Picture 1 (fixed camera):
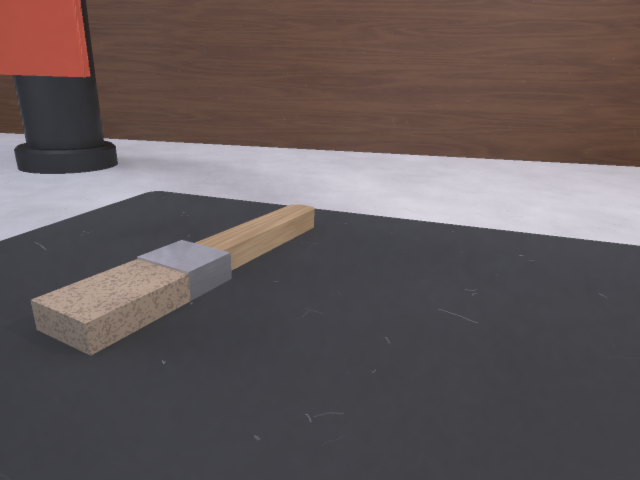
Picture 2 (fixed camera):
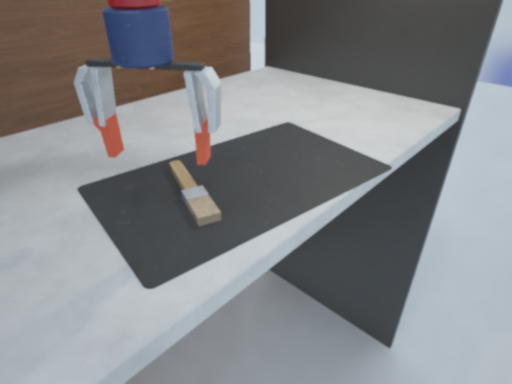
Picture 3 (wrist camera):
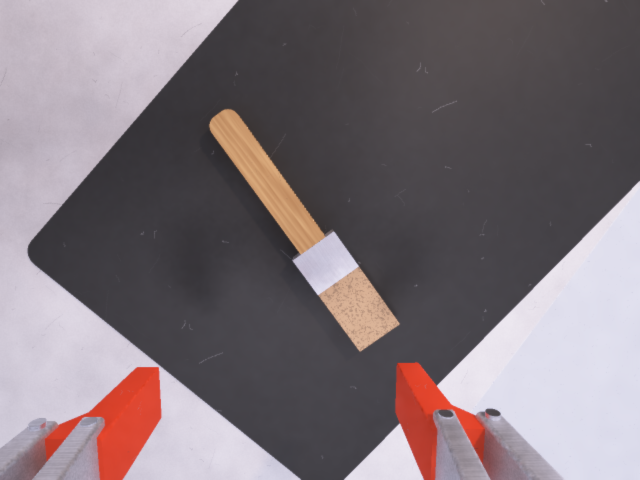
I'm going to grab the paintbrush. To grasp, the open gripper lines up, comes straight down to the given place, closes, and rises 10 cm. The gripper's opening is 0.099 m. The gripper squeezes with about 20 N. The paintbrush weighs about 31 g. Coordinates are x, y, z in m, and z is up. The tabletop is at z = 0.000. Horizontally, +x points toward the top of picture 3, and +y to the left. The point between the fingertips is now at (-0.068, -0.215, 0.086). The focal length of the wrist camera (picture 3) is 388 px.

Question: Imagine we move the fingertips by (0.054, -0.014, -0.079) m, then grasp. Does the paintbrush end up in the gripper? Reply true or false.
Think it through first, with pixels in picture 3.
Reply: Open fingertips: (227, 239) and (390, 239)
Their height above the table: 0.007 m
Way in: clear.
The fingers overlap it by 0.006 m from their tips.
Width at the pads: 0.043 m
Once gripped, the pads press on it about 10° from head-on.
Weight: about 31 g
Center of mass: (310, 241), 0.003 m horizontally from the middle of where it's gripped
The pads can hold that.
Answer: true
